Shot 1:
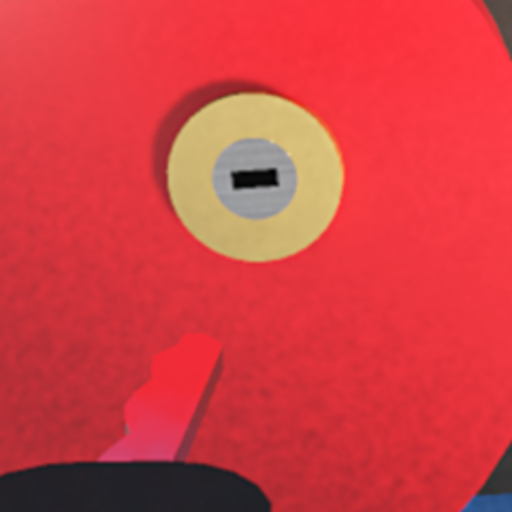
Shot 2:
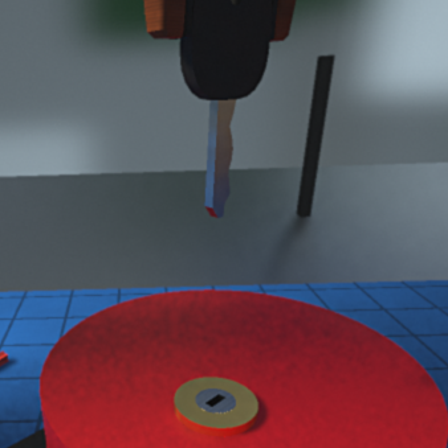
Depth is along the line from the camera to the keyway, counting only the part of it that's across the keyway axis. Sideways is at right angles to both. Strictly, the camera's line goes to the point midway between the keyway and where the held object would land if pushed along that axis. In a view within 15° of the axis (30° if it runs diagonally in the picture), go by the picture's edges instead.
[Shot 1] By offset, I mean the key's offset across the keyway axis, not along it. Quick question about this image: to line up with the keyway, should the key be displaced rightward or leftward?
It should be displaced leftward.
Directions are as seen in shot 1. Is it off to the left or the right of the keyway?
right
